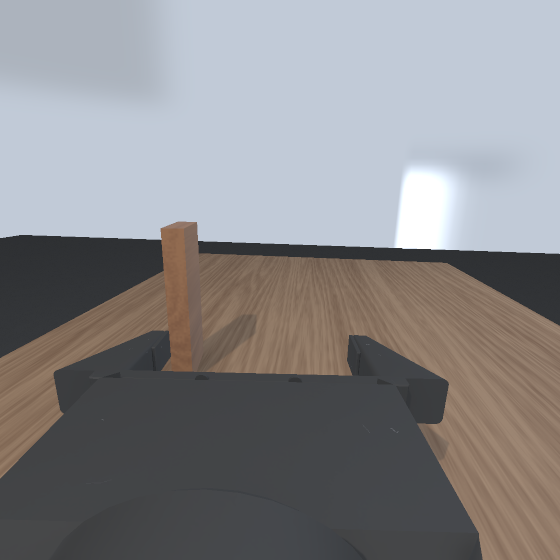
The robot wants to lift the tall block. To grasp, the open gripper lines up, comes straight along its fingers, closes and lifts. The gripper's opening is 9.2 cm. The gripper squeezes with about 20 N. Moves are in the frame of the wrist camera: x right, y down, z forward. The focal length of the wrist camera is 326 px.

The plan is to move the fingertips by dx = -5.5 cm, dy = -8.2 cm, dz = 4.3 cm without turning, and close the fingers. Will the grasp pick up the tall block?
No

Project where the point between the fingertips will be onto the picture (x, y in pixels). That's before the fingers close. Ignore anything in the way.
(178, 205)

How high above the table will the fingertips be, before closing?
12.1 cm
